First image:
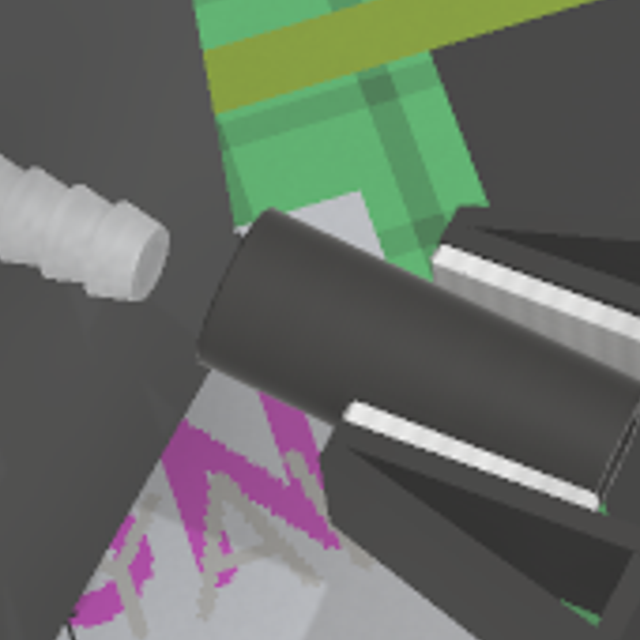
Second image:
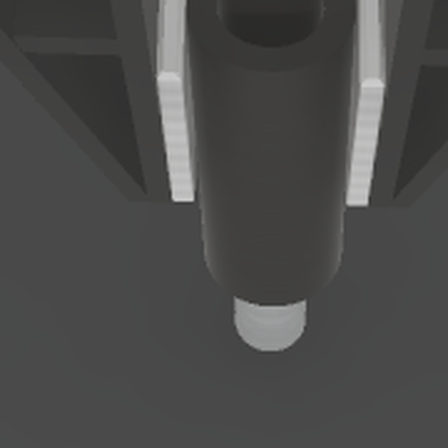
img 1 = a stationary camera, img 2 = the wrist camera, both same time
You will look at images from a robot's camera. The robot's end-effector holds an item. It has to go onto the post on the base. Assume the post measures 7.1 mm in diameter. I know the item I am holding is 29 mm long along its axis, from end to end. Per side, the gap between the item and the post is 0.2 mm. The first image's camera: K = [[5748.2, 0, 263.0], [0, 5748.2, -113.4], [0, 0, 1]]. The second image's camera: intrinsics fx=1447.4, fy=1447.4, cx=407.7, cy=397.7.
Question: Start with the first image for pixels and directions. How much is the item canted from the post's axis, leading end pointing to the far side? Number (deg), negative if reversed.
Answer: -10
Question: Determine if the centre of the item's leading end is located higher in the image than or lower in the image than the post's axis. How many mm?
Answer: 0.8 mm higher
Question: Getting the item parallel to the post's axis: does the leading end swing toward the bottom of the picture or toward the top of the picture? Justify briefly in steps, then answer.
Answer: Leading end at [232, 283]
20 mm back along its center line: [493, 406]
If it were straight, that would be at [493, 383]
The difference has a component of 21.8 px toward the bottom of the picture
At about 14.67 px/mm, that's 21.8 / 14.67 = 1.5 mm
Its rear end leans asin(1.5 / 20) = 4° that way, so its leading end points toward the top of the picture
Answer: down
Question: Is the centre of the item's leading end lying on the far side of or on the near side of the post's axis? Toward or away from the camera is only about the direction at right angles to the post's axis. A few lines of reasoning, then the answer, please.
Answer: The first image: leading end at [232, 283], post at [150, 264]
The second image: leading end at [273, 251], post at [270, 261]
Let g be the gap along the axis, d the offset away from the first image's camera, and s the offset downward in the first image
s ≈ -0.8 mm
In the first image it looks 5.8 mm out along the axis: 0.94 g + 0.33 d = 5.8
In the second image it looks 0.9 mm out along the axis: 0.41 g + 0.81 d + 0.41 s = 0.9
Solving: g = 6.9 mm, d = -2.0 mm
Answer: near side
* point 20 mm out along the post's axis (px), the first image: [407, 362]
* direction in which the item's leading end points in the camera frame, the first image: [-0.90, -0.41, 0.17]
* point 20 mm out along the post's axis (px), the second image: [272, 157]
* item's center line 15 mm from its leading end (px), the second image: [272, 139]
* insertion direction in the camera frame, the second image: [-0.09, 0.32, 0.94]
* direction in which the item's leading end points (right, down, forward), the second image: [-0.07, 0.50, 0.86]
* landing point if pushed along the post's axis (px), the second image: [272, 282]
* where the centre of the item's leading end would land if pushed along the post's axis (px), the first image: [145, 250]
